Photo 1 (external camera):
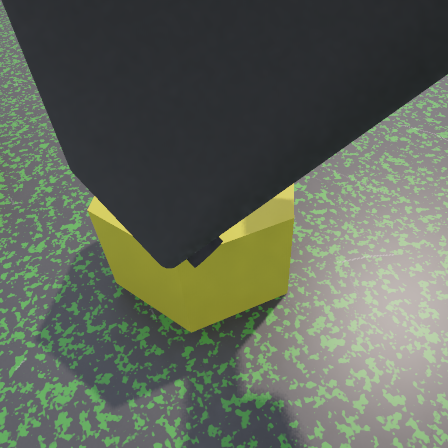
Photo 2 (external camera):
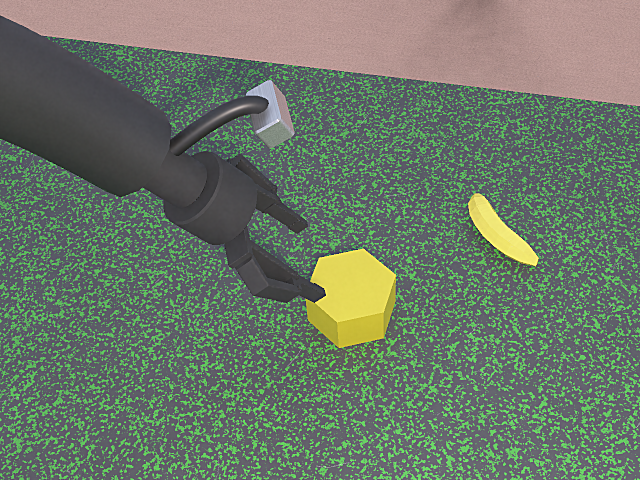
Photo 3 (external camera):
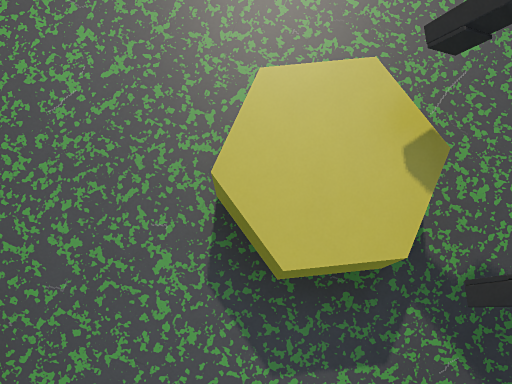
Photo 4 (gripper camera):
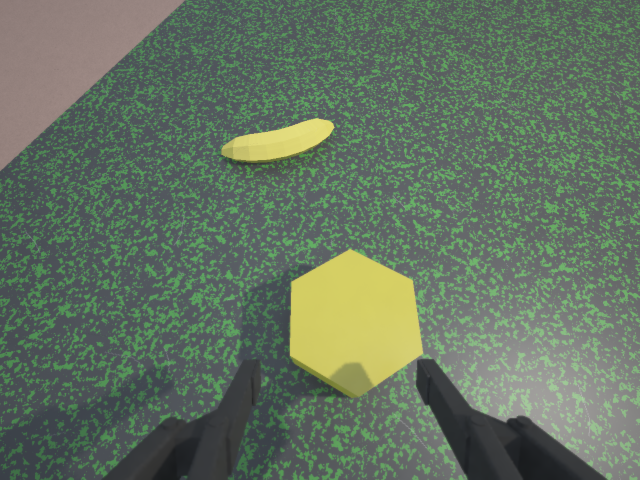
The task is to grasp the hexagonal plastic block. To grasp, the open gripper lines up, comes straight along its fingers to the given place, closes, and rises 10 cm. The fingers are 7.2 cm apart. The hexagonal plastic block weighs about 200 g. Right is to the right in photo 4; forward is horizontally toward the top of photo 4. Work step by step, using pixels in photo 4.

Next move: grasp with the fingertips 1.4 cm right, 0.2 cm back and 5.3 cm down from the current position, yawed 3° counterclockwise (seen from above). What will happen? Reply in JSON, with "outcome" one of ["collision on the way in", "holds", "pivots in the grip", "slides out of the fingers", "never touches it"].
Open fingertips: [297, 387] and [416, 379]
Their height above the table: 2.3 cm
Way in: clear.
The fingers overlap it by 2.1 cm from their tips.
They meet a corner or a slope.
That's too steep for friction to hold.
Answer: {"outcome": "slides out of the fingers"}
